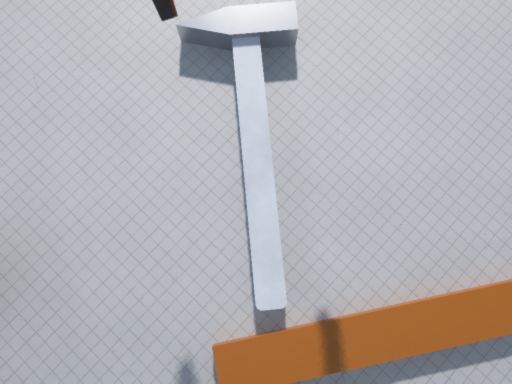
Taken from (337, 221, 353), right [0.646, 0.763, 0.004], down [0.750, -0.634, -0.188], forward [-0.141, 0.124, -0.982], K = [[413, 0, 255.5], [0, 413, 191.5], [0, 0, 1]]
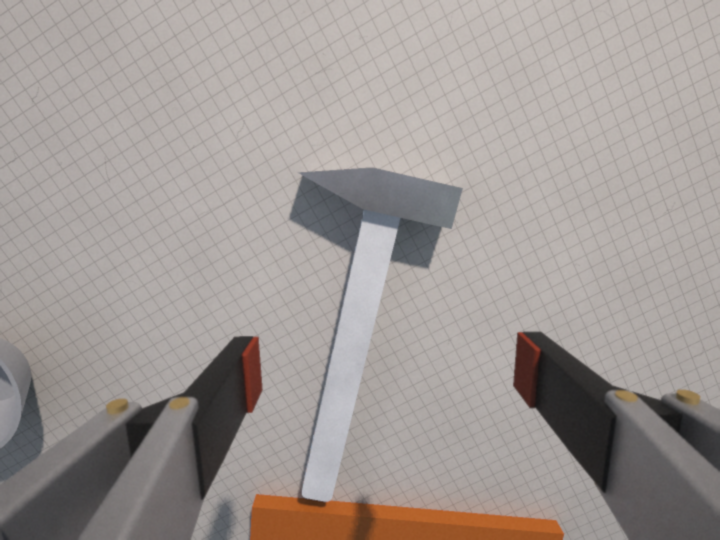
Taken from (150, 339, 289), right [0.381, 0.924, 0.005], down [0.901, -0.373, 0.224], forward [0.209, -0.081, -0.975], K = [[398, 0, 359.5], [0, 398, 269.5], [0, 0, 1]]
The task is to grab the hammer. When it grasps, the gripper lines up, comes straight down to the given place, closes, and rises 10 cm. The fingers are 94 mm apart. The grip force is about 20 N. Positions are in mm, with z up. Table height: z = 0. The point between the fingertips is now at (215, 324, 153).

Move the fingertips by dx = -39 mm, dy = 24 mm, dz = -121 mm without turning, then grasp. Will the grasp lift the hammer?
No.
